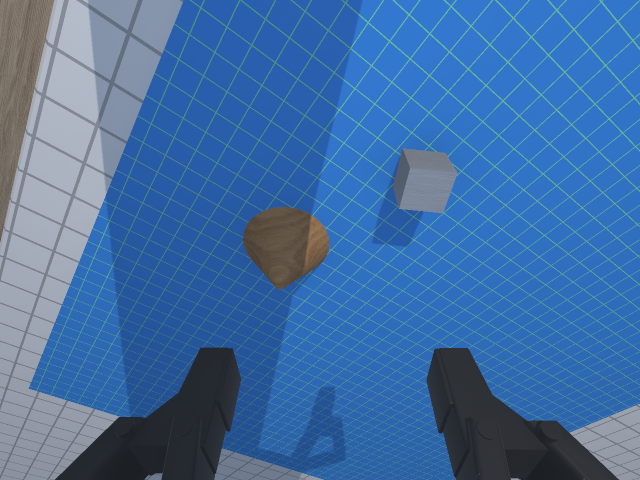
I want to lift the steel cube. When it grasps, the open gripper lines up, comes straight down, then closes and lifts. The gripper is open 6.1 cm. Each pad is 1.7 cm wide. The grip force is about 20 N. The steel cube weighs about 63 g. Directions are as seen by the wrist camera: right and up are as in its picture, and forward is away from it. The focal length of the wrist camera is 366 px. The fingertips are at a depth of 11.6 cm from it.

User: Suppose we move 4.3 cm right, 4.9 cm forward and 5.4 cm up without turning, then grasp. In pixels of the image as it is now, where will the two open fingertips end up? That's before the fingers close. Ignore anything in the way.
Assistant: (356, 208) and (492, 206)

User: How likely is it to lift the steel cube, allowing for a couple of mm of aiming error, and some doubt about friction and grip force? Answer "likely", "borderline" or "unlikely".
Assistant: borderline

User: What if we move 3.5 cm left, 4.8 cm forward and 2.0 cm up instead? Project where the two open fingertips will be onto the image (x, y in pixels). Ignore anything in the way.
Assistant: (183, 283) and (318, 283)

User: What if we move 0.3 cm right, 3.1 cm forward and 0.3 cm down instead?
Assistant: (261, 344) and (414, 344)

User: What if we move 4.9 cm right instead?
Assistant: (389, 363) and (584, 364)

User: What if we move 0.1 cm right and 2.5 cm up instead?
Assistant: (241, 287) and (433, 286)

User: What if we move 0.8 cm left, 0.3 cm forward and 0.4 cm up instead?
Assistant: (216, 349) and (403, 349)

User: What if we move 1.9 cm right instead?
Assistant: (297, 363) and (490, 364)

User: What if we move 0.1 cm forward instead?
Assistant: (238, 362) and (429, 363)
